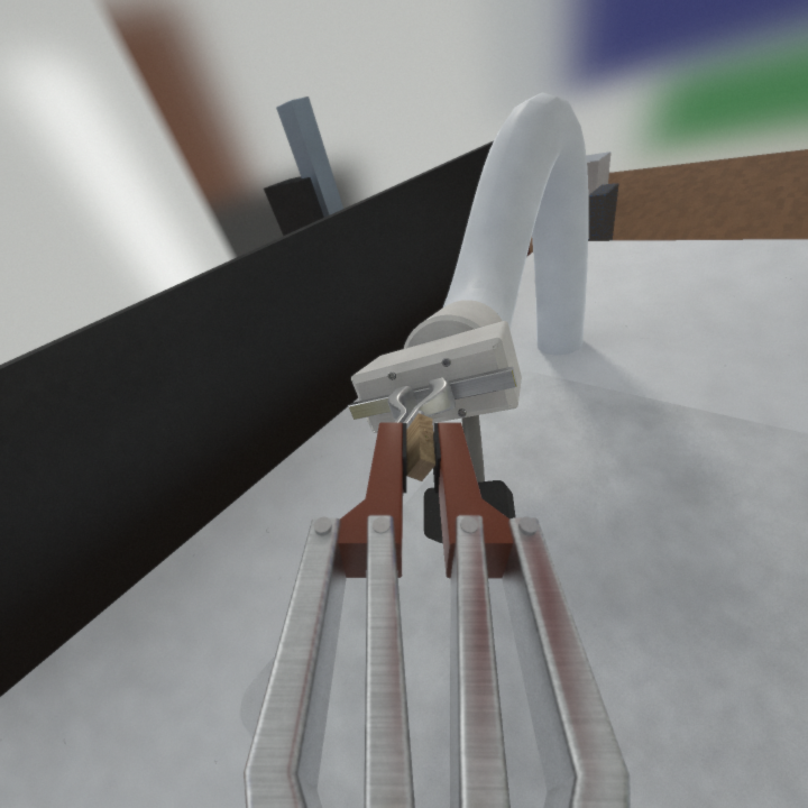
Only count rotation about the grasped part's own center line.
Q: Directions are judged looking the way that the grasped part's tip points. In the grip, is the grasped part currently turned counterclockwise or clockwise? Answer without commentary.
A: Clockwise
